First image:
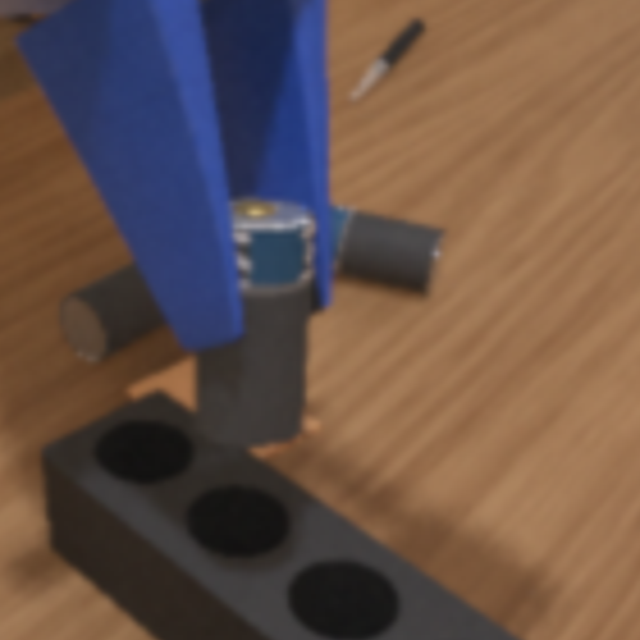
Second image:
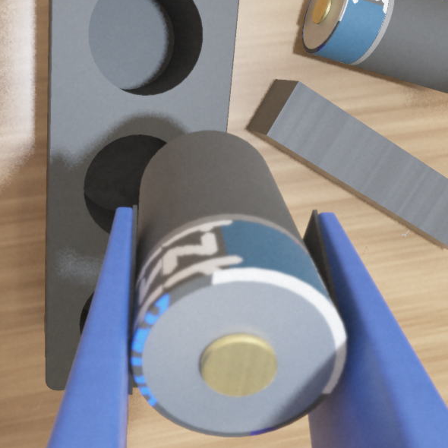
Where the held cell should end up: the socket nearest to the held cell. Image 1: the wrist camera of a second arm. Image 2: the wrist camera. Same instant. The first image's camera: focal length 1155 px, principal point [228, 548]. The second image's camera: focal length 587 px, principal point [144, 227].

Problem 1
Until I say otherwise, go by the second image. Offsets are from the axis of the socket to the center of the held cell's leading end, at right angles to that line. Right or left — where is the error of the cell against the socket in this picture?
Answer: Right

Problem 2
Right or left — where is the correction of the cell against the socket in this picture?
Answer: Left

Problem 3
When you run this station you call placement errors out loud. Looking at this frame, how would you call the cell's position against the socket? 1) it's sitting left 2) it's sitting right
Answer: 2

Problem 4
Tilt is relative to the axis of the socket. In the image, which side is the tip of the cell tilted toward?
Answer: Right

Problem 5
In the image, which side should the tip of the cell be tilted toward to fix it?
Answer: Left

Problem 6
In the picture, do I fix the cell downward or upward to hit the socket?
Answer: Fix it downward in the picture.

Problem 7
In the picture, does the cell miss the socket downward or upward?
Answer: It misses upward in the picture.

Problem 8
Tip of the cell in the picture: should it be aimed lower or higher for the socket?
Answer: lower

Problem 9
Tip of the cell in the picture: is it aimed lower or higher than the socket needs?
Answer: higher
